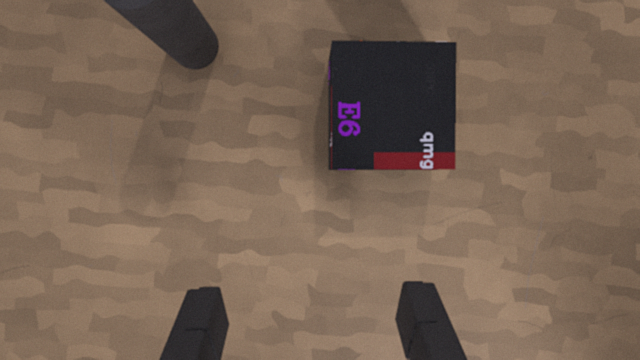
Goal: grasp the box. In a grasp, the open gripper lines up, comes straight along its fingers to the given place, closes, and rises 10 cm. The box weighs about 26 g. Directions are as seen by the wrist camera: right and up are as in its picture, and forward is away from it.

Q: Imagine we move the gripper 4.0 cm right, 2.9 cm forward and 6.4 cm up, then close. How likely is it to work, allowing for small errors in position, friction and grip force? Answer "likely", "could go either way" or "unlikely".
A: likely
